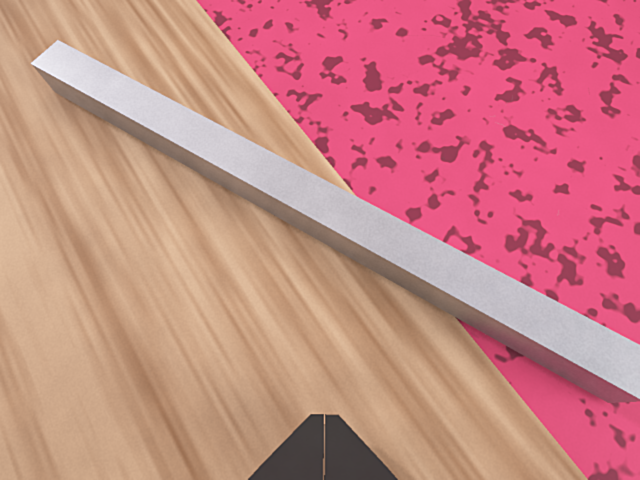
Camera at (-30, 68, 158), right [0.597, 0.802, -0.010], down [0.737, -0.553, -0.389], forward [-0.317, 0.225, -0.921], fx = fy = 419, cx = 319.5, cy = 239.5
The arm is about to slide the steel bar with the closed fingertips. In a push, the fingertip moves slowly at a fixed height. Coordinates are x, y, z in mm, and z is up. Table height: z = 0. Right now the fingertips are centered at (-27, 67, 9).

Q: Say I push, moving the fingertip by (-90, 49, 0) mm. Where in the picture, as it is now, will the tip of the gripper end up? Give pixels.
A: (289, 161)

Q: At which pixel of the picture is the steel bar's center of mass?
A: (295, 197)

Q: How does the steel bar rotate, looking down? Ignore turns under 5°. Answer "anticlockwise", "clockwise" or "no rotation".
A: no rotation
